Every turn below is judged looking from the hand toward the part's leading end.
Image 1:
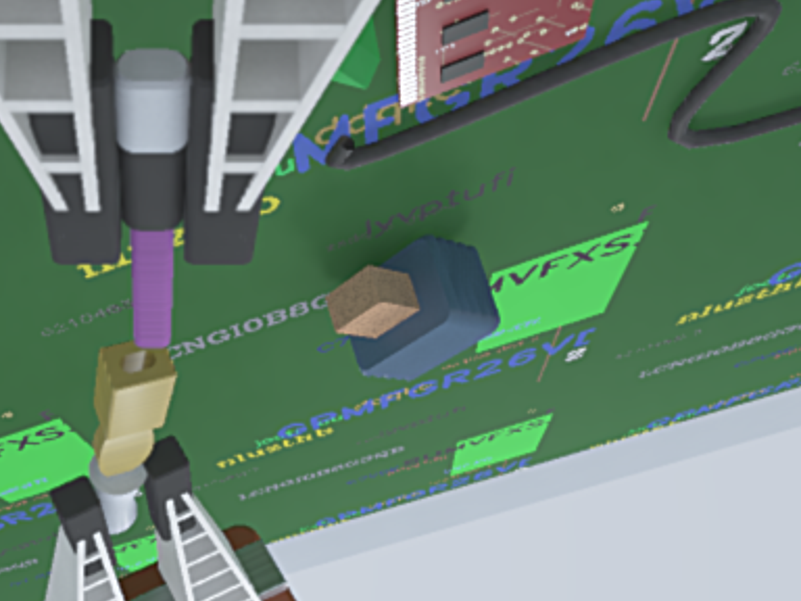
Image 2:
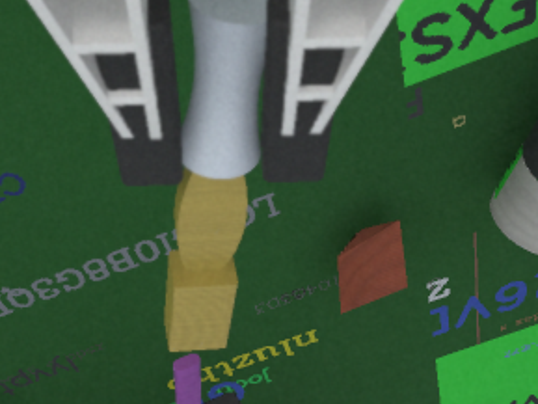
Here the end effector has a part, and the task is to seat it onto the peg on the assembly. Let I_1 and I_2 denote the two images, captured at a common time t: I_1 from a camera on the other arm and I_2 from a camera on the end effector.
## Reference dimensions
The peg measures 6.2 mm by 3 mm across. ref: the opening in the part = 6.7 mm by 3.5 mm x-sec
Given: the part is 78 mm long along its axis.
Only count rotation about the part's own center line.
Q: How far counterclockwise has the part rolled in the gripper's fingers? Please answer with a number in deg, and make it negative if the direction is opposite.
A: +8
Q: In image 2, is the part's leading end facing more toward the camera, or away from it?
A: Away
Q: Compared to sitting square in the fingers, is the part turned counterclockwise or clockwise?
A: Counterclockwise
